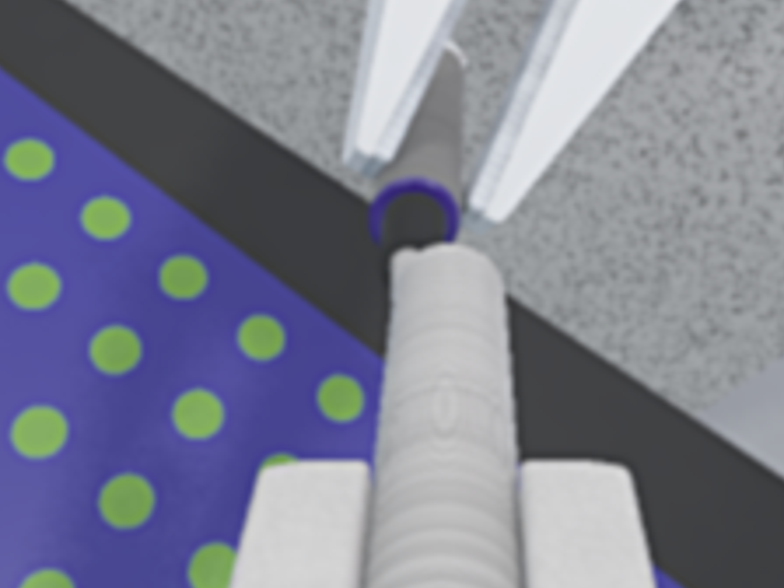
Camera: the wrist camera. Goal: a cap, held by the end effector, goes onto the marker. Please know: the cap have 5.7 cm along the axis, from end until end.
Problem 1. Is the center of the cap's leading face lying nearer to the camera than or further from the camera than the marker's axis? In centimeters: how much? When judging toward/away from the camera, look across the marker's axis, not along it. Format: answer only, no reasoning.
Nearer, 0.58 cm
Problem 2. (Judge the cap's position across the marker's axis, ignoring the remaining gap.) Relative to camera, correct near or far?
Far
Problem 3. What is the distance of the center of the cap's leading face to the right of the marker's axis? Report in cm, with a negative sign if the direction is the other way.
+0.44
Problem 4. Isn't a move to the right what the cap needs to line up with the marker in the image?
No
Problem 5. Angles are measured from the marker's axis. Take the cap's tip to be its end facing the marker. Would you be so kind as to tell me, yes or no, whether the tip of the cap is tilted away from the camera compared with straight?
No
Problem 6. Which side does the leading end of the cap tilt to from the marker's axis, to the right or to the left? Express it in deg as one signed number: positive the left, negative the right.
+1
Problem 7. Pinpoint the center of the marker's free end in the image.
(404, 300)
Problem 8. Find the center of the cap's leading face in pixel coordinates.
(449, 293)
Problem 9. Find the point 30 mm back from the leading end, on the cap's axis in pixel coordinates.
(445, 496)
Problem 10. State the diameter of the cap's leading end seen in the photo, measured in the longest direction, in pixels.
108 px
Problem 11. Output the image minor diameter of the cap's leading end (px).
97 px
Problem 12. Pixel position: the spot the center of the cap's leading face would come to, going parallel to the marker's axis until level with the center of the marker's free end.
(451, 253)
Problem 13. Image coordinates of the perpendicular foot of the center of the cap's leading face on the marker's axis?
(398, 344)
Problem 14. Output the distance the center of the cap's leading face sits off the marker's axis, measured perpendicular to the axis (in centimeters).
0.73 cm
